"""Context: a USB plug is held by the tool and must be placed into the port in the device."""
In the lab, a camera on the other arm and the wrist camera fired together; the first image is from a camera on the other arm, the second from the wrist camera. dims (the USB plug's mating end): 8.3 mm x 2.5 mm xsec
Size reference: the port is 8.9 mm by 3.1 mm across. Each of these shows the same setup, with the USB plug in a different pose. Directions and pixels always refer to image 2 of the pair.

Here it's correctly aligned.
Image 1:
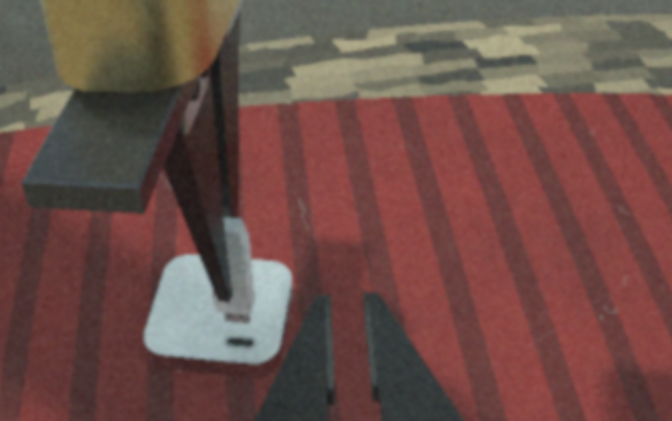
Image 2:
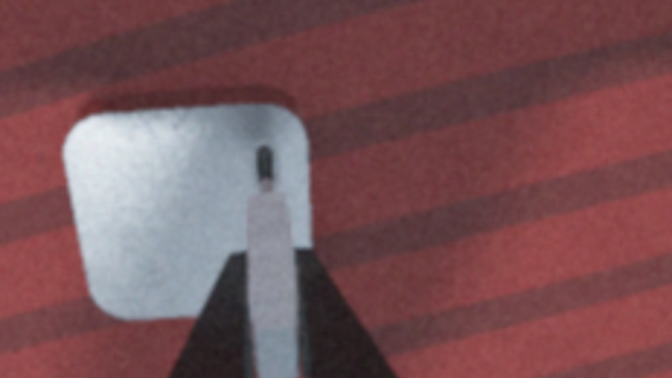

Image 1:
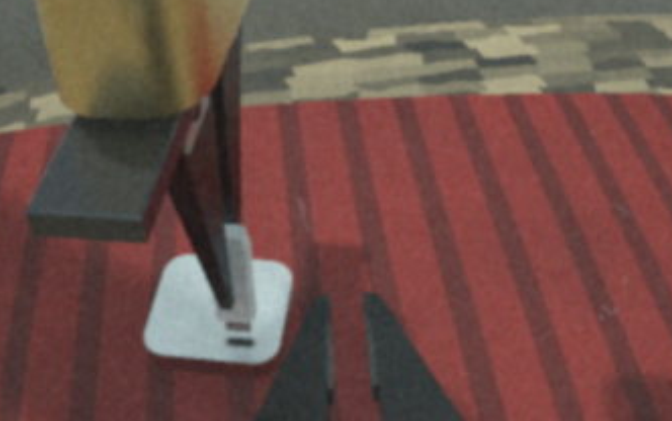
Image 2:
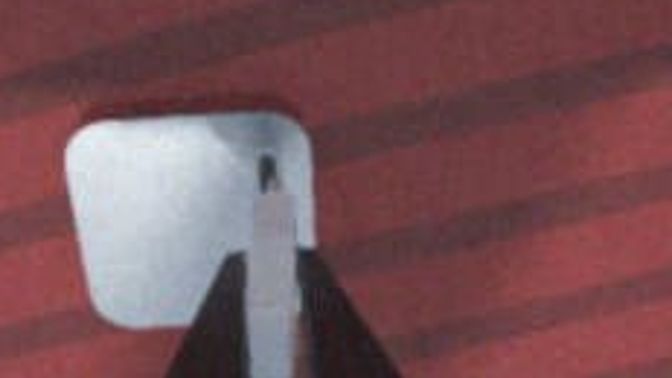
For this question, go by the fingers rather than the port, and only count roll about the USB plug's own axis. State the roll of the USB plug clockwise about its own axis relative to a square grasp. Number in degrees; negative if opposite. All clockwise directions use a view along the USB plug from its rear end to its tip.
0
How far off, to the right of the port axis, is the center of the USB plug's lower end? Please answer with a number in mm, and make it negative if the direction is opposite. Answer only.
1
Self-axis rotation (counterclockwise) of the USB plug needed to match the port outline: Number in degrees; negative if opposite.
0
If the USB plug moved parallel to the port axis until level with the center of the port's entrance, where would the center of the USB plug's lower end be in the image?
[275, 173]

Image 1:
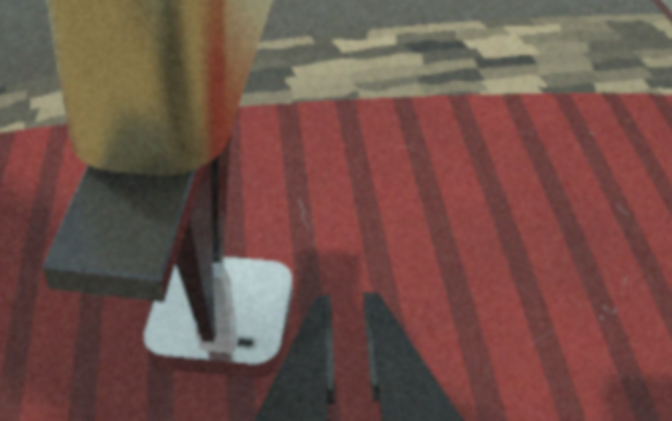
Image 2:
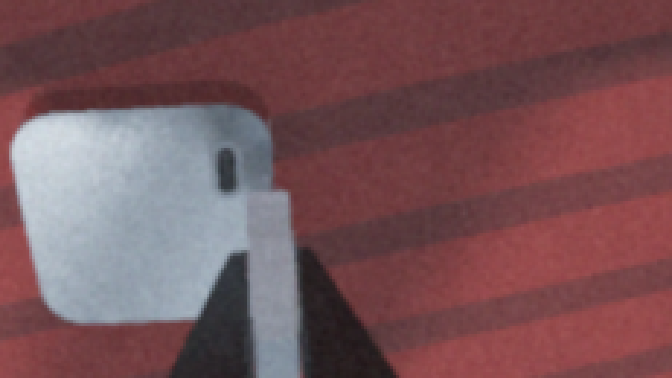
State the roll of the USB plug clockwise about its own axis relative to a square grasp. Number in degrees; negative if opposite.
1
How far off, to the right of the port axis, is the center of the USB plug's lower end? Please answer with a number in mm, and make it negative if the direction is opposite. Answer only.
7
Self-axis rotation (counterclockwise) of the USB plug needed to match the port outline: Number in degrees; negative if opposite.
0
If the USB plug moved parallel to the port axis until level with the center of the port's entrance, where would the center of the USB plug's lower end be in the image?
[267, 194]

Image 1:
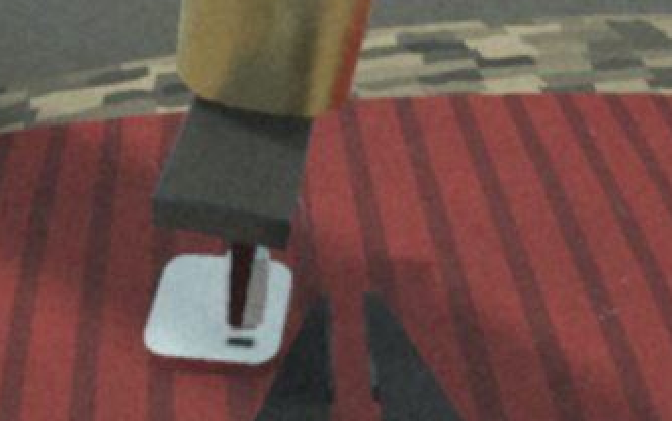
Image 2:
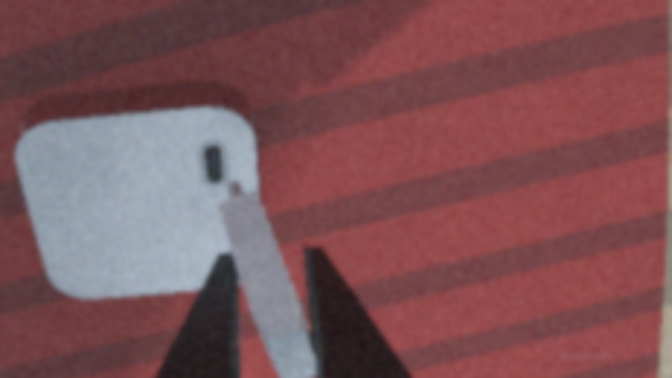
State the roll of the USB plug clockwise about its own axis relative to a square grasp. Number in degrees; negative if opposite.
-14
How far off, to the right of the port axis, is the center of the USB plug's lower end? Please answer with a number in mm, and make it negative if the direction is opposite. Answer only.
4
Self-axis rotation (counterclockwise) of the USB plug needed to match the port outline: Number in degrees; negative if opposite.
-13
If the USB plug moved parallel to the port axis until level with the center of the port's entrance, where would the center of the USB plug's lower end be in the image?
[235, 150]

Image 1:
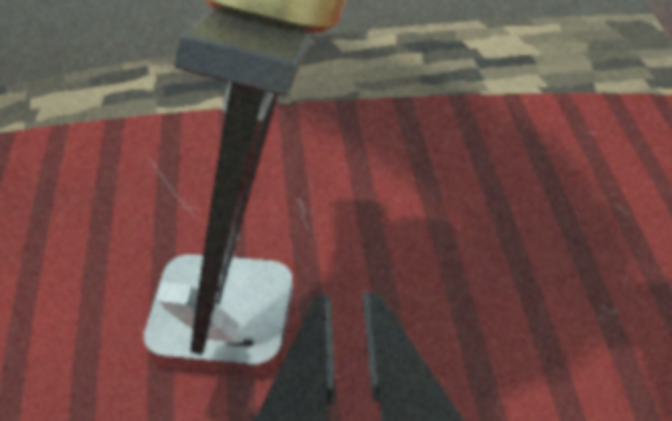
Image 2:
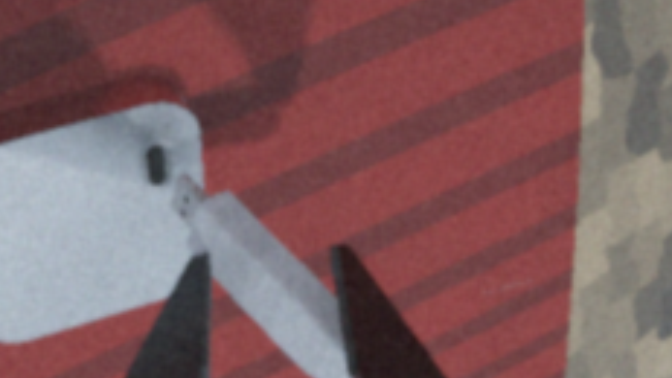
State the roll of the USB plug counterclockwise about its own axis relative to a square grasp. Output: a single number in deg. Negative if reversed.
-19
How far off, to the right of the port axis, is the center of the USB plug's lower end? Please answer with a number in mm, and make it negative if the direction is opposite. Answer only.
1
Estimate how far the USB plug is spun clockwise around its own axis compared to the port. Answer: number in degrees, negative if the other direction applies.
8
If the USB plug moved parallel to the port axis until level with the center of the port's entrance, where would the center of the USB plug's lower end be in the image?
[169, 172]
